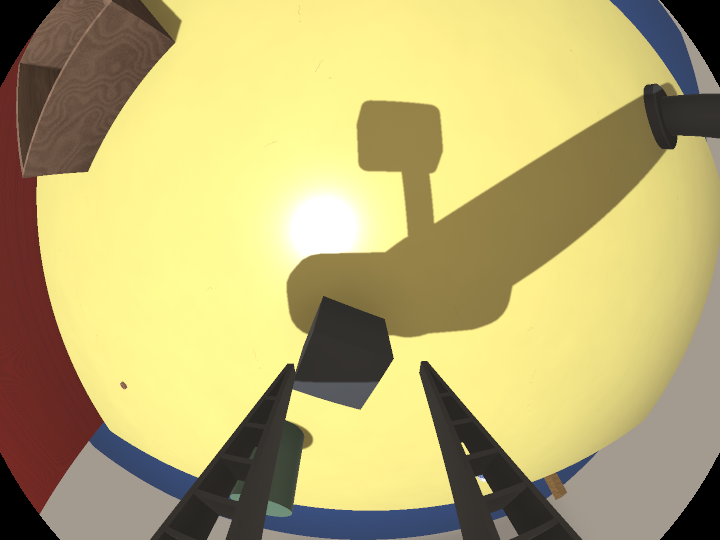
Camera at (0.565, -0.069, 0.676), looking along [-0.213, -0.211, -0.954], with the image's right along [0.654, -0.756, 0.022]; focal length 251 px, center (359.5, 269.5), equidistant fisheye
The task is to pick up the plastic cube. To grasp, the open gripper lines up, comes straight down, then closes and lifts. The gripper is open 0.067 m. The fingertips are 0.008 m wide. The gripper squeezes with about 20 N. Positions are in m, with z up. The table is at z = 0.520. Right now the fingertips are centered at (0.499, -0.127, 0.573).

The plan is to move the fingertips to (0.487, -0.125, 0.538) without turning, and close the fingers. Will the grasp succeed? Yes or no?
Yes

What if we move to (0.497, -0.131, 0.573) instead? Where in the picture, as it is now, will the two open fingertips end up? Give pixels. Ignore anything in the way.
(299, 376) and (421, 374)

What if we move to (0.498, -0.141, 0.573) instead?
(314, 384) and (434, 379)

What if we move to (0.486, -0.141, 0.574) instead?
(302, 395) and (419, 393)

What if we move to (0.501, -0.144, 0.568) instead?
(323, 379) and (439, 374)
